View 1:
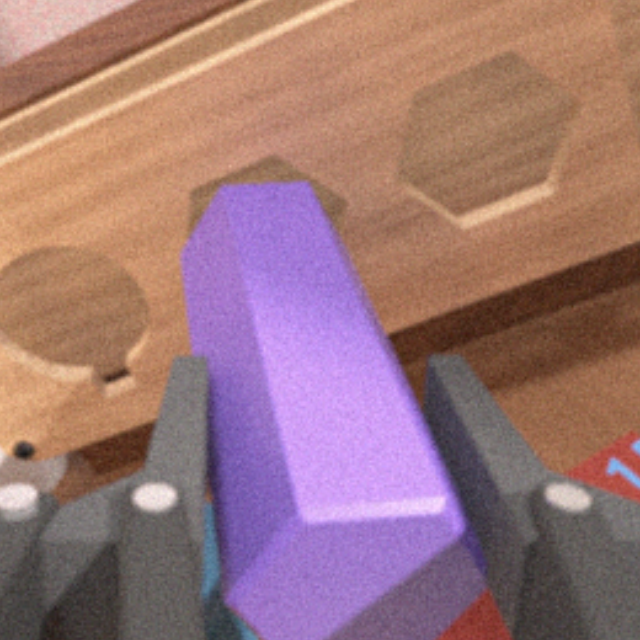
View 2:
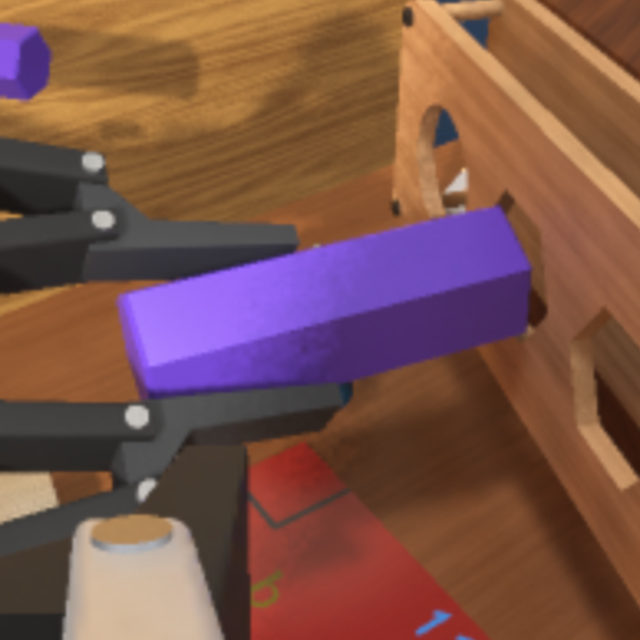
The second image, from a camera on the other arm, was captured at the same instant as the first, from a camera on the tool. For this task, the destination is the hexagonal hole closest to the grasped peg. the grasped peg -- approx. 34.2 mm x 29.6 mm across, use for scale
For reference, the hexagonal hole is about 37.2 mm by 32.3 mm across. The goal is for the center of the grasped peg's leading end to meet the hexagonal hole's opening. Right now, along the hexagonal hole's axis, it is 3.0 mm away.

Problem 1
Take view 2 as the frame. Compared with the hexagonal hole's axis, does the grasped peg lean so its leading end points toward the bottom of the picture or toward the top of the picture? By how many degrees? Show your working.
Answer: Leading end at x=499, y=269
50 mm back along its center line: x=300, y=320
If it were straight, that would be at x=294, y=302
The difference has a component of 18.8 px toward the bottom of the picture
At about 4.45 px/mm, that's 18.8 / 4.45 = 4.2 mm
Its back end leans asin(4.2 / 50) = 5° that way, so its leading end points toward the top of the picture
Answer: Up, 5°
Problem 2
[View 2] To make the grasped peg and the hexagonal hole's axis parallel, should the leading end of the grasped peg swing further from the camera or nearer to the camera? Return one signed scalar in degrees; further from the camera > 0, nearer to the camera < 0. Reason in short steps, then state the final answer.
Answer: If it were straight, the grasped peg would be seen about 67° from end-on
It's seen about 64° from end-on
Its back end leans 67 - 64 = 3° nearer to the camera, so its leading end points further from the camera
Answer: -3
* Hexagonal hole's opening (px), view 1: x=264, y=235
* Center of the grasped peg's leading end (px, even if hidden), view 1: x=262, y=246
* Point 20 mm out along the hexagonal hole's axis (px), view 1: x=268, y=287
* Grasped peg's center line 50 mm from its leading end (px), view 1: x=306, y=399
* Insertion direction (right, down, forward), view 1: [0.00, -0.54, 0.84]
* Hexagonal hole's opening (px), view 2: x=513, y=267
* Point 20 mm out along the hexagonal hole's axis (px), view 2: x=433, y=280
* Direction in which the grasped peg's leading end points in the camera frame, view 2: [0.94, -0.24, 0.25]
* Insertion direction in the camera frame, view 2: [0.97, -0.16, 0.20]
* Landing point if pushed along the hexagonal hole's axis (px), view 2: x=511, y=267
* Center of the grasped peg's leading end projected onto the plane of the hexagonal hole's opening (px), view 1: x=261, y=239
